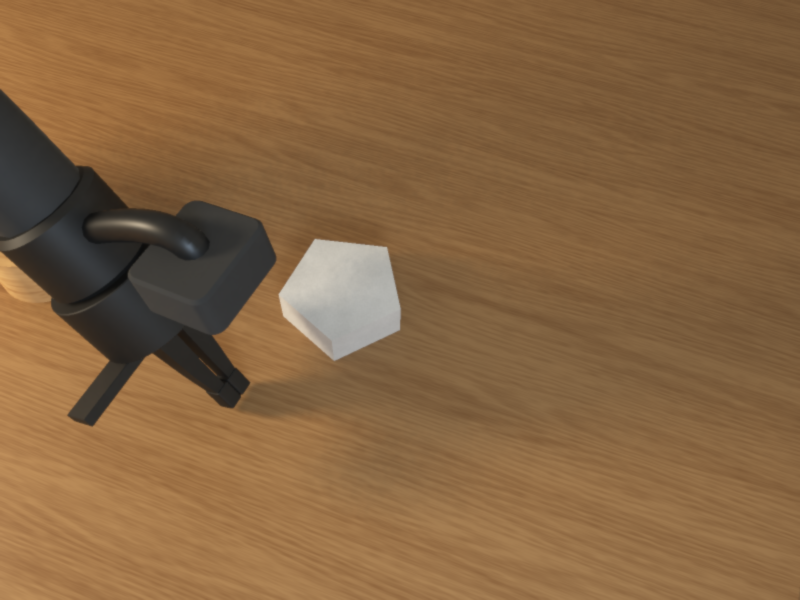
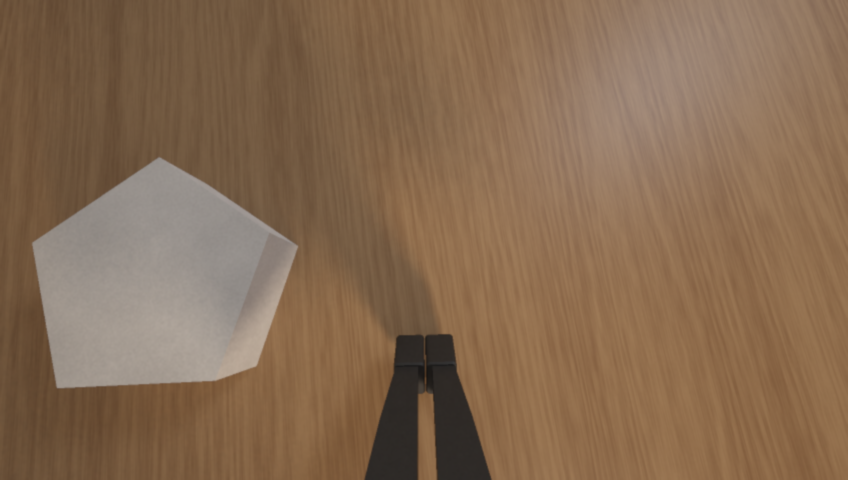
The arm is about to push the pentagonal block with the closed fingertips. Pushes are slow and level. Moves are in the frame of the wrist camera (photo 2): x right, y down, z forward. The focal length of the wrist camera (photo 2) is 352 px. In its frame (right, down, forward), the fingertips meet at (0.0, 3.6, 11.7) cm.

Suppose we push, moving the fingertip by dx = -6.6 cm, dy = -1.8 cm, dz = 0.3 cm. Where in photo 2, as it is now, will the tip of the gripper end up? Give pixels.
(231, 292)

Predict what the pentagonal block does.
It slides along with almost no turn.

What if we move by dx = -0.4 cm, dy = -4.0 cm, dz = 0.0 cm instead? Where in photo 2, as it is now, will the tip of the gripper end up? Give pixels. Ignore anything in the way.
(411, 227)
